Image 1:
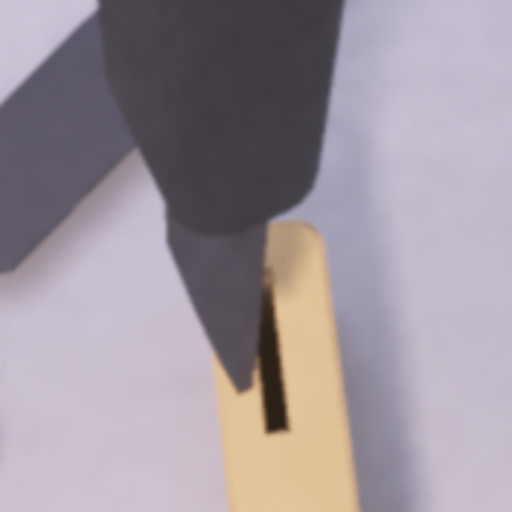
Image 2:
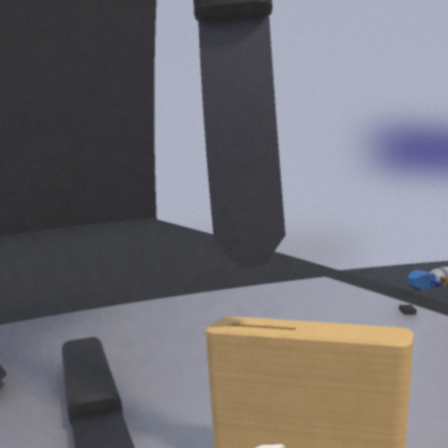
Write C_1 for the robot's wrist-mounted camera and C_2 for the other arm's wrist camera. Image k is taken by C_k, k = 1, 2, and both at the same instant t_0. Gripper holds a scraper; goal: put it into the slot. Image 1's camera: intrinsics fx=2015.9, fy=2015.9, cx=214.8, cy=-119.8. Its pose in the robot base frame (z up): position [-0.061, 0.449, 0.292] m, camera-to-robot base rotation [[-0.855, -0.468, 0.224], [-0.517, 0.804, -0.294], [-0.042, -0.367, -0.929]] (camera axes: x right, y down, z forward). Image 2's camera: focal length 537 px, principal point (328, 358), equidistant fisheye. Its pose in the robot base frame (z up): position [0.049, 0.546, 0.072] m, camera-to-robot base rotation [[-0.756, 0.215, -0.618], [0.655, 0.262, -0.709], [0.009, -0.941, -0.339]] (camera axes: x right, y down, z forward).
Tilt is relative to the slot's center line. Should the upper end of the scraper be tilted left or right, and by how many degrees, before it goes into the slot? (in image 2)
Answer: Right, 4 degrees
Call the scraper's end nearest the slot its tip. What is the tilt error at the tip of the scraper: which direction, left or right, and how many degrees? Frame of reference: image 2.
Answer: Right, 4°
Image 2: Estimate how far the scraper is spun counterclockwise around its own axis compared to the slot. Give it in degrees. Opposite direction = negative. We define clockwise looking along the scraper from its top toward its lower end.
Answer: 19
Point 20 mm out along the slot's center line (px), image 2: (259, 260)
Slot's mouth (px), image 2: (261, 326)
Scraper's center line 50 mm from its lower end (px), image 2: (238, 90)
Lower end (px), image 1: (209, 333)
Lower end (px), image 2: (252, 267)
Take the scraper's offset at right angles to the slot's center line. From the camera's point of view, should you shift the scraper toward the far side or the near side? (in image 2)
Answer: The far side
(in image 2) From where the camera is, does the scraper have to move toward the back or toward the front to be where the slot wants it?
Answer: back
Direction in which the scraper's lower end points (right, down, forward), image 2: [0.07, 0.96, 0.27]
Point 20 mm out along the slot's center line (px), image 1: (265, 323)
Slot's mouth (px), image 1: (268, 348)
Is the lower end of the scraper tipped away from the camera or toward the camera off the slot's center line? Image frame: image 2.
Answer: Toward
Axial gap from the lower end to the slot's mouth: 19 mm
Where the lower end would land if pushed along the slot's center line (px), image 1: (215, 356)
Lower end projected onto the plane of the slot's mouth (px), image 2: (254, 332)
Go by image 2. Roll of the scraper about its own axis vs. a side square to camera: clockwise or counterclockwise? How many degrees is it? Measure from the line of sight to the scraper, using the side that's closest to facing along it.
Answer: Clockwise, 1°
